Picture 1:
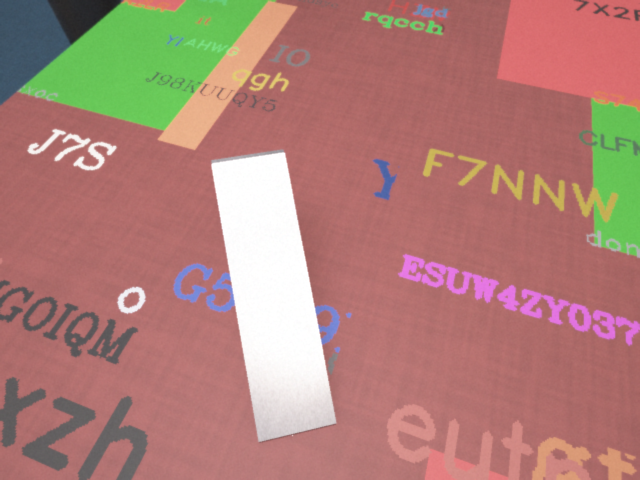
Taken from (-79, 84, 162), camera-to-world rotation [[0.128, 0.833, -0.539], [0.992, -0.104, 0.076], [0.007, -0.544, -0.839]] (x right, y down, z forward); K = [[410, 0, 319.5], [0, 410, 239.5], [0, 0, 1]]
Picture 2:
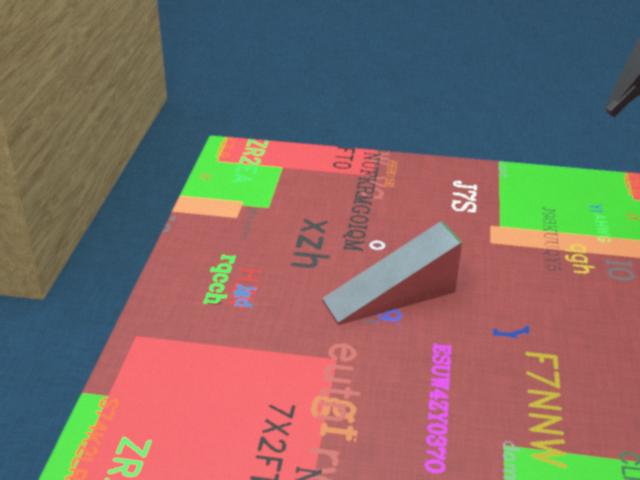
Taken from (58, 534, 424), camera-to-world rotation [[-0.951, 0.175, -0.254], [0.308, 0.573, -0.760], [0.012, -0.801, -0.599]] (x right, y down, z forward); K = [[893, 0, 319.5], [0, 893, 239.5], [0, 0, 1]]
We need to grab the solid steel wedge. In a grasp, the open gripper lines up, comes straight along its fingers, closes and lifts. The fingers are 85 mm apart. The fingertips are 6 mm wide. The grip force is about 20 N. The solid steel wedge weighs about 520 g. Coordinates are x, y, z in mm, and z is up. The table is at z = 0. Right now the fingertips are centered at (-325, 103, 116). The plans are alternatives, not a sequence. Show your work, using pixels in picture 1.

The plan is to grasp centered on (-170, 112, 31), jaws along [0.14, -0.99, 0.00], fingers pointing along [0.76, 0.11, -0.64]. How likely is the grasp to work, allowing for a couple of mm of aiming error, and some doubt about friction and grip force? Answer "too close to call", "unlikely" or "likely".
Open fingertips: (251, 244) and (456, 198)
Their height above the table: 31 mm
Way in: a finger hits the solid steel wedge at (235, 186).
Answer: unlikely

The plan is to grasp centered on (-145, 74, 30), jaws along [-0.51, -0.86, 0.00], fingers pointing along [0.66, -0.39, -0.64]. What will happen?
Open fingertips: (165, 248) and (378, 334)
Their height above the table: 30 mm
Way in: clear.
The fingers overlap it by 4 mm from their tips.
They meet a corner or a slope.
That's too steep for friction to hold.
Answer: It slips out as the fingers close.
